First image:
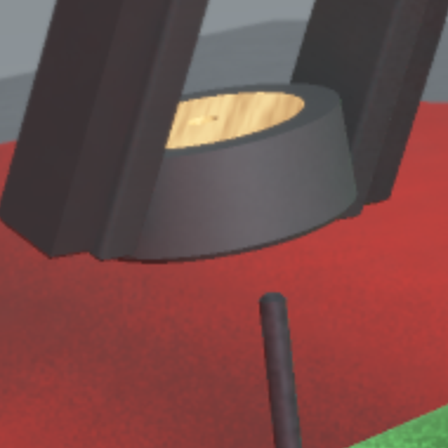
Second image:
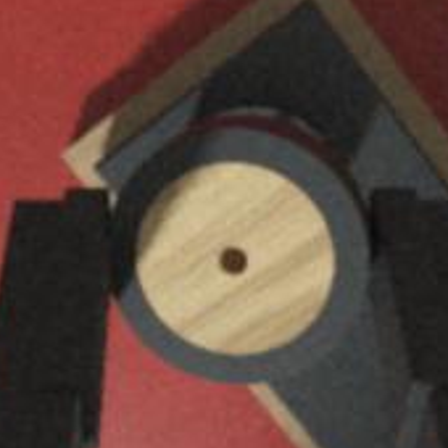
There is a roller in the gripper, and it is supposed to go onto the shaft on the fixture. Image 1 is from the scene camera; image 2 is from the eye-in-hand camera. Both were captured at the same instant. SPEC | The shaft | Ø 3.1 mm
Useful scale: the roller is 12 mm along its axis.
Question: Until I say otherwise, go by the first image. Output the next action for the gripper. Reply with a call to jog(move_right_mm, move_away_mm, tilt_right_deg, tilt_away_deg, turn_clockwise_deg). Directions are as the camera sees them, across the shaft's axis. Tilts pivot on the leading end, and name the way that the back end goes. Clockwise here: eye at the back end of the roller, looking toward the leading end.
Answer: jog(4.8, -4.9, 4, 4, 0)
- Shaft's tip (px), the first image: (271, 293)
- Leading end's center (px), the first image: (220, 221)
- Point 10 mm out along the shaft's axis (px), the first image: (261, 204)
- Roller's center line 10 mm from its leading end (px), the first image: (205, 135)
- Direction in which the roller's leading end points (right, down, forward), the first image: [0.18, 0.98, 0.05]
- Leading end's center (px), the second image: (246, 235)
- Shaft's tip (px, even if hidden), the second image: (245, 269)
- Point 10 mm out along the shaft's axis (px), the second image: (242, 292)
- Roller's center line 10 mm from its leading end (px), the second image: (235, 257)
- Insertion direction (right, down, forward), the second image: [0.09, -0.29, 0.95]
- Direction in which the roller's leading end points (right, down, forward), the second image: [0.19, -0.28, 0.94]
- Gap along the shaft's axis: 7.7 mm
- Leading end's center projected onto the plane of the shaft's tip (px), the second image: (248, 221)
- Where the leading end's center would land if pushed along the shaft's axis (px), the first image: (228, 288)
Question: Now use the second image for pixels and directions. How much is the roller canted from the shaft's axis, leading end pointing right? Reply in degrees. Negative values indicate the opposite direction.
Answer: 6
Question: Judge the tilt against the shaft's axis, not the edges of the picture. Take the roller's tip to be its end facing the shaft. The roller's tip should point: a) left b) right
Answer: a
